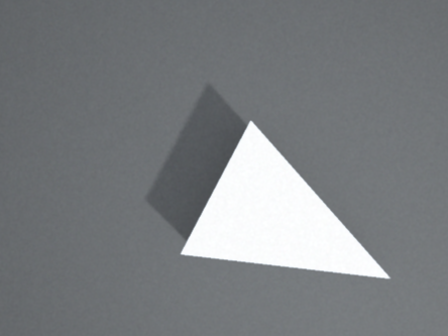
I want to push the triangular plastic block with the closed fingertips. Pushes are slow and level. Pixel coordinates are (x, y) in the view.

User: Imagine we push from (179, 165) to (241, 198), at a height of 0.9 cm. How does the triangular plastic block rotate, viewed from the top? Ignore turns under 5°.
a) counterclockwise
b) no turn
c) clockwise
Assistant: b
